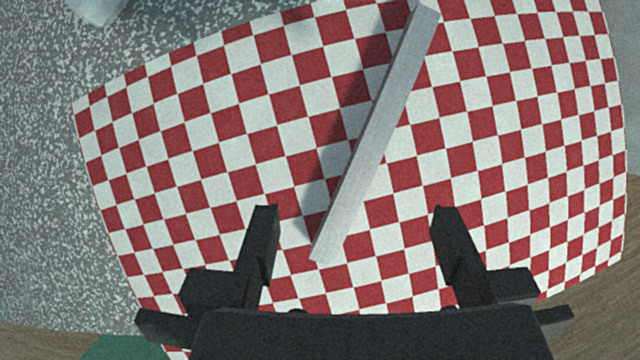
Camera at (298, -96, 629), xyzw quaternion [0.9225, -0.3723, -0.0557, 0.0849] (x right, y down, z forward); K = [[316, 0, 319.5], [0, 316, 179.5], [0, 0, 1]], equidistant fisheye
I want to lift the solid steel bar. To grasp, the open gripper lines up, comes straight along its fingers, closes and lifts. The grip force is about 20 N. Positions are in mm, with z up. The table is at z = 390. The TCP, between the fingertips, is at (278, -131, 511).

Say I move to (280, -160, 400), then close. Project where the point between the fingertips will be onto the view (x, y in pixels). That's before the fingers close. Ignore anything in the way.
(373, 196)

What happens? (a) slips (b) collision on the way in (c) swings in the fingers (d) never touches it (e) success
b
